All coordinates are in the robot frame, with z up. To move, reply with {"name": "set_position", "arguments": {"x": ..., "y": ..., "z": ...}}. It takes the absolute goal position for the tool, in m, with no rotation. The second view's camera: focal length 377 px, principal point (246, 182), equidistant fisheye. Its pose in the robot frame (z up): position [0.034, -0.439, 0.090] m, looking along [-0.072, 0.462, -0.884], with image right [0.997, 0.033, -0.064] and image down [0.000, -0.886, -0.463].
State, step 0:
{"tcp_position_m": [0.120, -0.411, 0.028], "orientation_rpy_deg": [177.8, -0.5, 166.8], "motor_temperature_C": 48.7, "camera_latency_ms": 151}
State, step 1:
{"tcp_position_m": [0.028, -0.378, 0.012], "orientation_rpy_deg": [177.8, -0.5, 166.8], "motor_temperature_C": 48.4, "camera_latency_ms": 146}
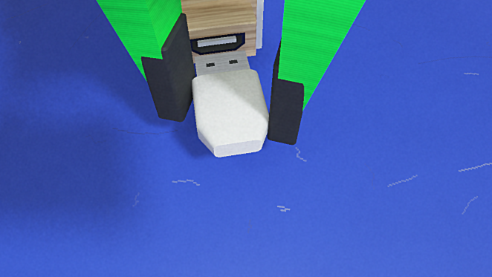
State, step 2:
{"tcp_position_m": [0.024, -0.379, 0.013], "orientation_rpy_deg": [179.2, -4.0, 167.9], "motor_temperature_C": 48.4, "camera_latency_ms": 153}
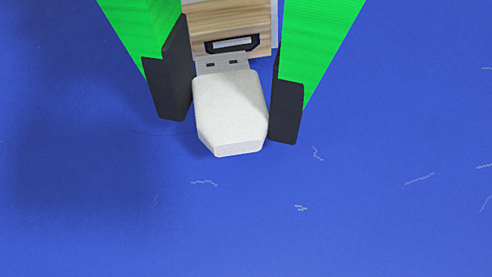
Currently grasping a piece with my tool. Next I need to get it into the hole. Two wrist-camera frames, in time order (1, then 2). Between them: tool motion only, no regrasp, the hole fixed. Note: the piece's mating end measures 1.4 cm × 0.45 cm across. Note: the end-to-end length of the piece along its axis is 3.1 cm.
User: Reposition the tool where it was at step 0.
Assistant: {"name": "set_position", "arguments": {"x": 0.120, "y": -0.411, "z": 0.028}}
